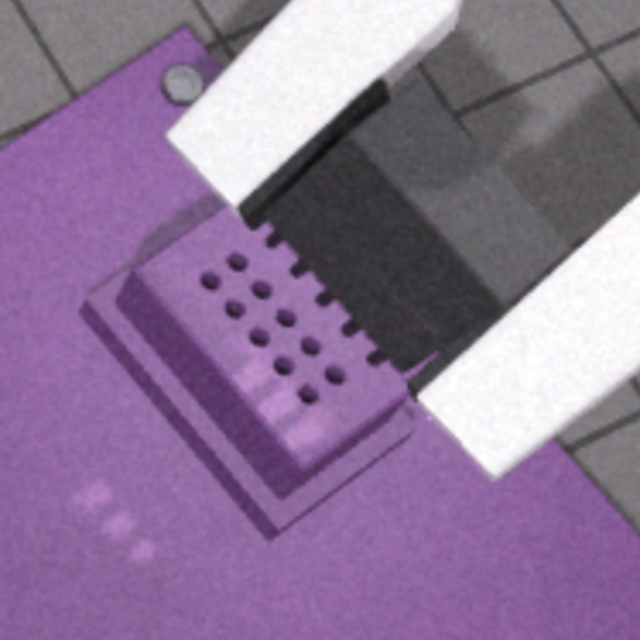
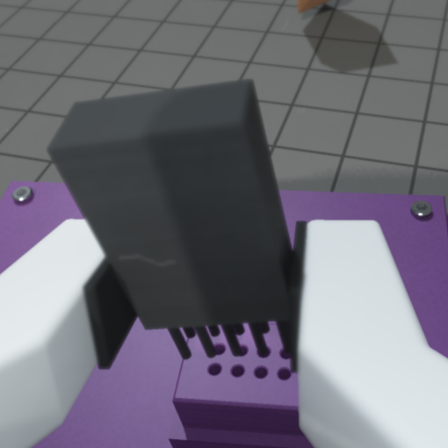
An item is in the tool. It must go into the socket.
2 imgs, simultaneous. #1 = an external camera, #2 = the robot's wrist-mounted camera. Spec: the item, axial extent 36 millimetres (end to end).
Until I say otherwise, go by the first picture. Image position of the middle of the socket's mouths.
(272, 327)

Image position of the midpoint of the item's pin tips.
(336, 289)

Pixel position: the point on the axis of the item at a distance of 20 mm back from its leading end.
(402, 237)

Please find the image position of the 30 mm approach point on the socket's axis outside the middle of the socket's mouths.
(355, 201)

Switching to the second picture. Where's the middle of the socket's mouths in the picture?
(262, 361)

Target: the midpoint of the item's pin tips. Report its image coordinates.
(238, 341)

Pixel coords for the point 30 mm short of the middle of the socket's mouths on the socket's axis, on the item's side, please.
(241, 226)

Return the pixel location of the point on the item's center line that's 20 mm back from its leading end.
(197, 233)

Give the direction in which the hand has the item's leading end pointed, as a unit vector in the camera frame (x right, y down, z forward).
[0.17, 0.71, 0.68]

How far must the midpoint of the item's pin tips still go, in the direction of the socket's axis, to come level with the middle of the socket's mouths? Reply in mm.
10.0 mm

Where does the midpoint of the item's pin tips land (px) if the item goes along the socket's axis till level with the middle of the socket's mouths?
(246, 377)

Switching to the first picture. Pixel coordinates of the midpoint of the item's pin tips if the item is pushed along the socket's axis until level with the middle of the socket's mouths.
(309, 328)

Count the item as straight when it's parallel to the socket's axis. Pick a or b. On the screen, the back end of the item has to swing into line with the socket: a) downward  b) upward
b

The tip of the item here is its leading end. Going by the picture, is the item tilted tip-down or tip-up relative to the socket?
tip-up

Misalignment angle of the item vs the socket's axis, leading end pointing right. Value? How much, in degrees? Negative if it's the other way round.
-1

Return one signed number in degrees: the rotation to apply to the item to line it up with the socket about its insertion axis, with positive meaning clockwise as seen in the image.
3

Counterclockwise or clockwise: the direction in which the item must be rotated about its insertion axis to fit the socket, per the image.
clockwise

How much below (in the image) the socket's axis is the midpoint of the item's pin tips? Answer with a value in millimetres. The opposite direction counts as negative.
0.1

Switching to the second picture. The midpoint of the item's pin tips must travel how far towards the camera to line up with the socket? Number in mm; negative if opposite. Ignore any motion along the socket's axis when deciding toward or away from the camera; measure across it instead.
-2.1
